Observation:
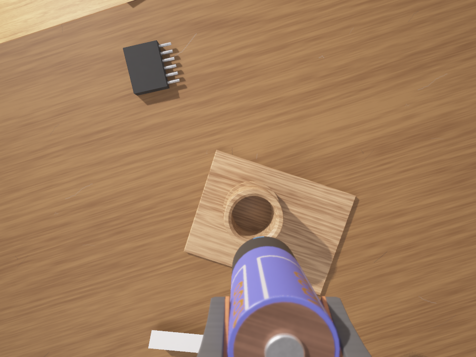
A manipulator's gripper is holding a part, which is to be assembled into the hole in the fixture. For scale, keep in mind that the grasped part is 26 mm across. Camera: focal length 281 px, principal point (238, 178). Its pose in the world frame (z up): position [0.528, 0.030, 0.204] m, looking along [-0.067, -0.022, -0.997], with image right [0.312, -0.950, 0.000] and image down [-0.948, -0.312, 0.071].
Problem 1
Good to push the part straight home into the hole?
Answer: Not yet. Move the part 1.0 mm left and 7.8 mm up in the image. Then guide it straight in.
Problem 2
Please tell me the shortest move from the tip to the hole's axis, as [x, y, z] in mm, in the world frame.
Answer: [7.1, 3.4, 0.0]
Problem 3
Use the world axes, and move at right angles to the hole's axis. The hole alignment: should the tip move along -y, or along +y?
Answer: +y
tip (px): (263, 267)
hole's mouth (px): (253, 218)
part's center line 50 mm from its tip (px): (284, 351)
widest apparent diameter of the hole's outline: 45 px
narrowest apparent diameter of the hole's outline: 44 px
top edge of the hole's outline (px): (253, 196)
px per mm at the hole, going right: 1.7
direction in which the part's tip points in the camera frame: [0.00, -0.07, 1.00]
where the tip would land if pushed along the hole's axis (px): (255, 231)
